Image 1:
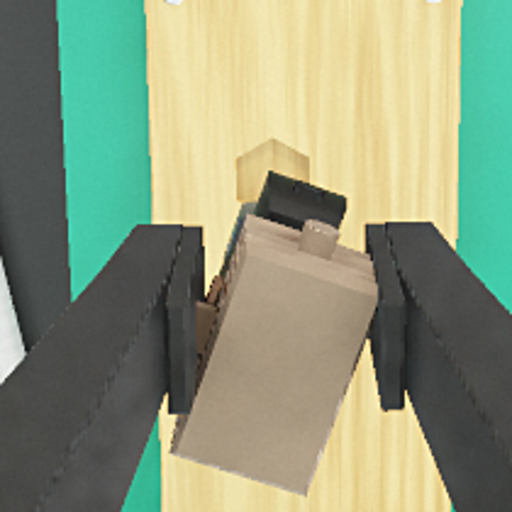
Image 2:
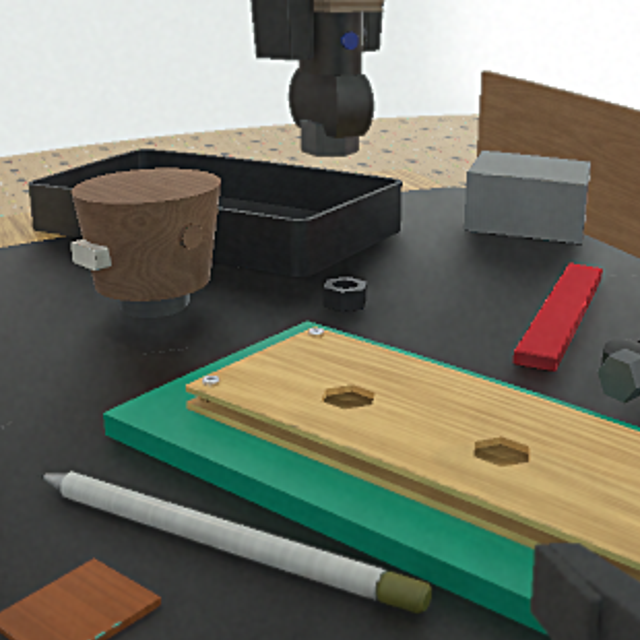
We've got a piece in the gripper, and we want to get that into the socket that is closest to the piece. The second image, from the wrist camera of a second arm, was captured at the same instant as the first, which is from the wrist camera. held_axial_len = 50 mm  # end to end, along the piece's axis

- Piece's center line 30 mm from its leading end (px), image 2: (330, 41)
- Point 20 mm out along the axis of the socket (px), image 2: (349, 332)
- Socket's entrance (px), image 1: (273, 179)
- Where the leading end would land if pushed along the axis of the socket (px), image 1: (278, 138)
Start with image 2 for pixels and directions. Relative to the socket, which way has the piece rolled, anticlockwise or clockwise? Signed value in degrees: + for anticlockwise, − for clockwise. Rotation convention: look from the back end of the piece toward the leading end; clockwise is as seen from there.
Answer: -20
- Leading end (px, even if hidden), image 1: (277, 241)
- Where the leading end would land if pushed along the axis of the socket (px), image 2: (328, 387)
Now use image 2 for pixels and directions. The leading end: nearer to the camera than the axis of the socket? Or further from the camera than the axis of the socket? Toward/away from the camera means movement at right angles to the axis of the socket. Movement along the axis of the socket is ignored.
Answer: Further
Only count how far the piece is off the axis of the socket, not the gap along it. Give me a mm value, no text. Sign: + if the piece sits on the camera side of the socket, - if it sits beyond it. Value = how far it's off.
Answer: -5.8
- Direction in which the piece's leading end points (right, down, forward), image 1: [-0.03, -0.23, 0.97]
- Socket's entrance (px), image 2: (348, 396)
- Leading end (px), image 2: (330, 152)
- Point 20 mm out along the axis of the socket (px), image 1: (272, 205)
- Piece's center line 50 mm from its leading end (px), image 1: (276, 375)
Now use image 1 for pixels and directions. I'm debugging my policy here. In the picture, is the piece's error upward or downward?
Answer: Upward
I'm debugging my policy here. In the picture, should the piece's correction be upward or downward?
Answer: Downward
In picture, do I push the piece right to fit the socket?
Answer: No
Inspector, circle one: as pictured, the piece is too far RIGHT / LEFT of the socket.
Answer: Right
